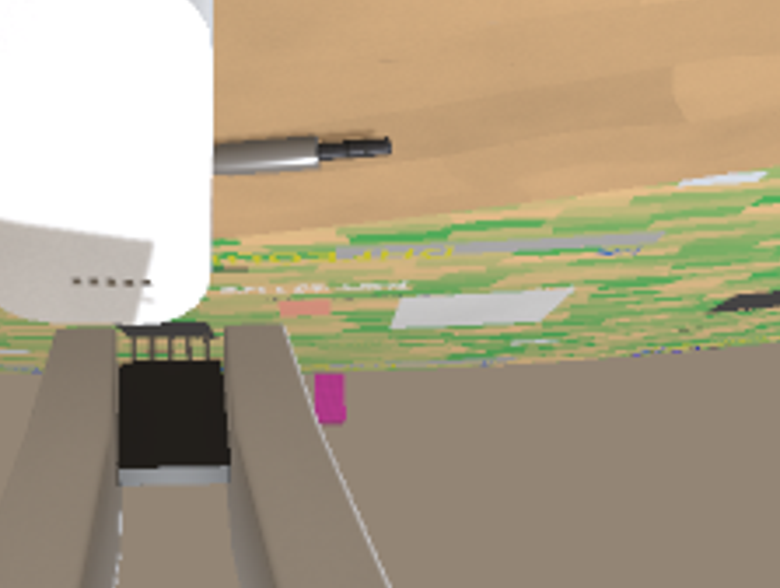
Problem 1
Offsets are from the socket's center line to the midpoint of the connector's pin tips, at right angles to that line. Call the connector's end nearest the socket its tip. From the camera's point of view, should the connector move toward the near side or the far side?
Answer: Toward the near side.
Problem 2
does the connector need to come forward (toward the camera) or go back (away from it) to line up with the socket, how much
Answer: forward, 2.3 mm
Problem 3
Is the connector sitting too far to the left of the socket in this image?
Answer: No
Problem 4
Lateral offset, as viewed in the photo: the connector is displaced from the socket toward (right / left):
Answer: Right
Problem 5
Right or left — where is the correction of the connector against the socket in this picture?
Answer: Left
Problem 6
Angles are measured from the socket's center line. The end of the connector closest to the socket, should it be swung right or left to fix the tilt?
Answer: It should be swung right.
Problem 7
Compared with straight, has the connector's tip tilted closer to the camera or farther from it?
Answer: Farther from the camera.
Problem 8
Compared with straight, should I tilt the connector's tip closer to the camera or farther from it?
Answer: Closer to the camera.
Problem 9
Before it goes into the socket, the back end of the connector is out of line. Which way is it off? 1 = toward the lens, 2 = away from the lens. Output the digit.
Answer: 1
